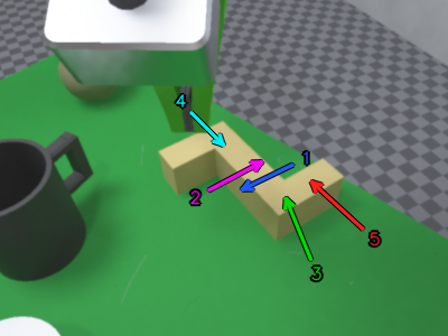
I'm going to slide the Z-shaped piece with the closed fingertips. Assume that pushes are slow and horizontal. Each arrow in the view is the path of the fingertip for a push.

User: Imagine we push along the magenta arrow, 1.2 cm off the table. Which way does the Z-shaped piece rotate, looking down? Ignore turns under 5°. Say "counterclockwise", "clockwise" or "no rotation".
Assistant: clockwise
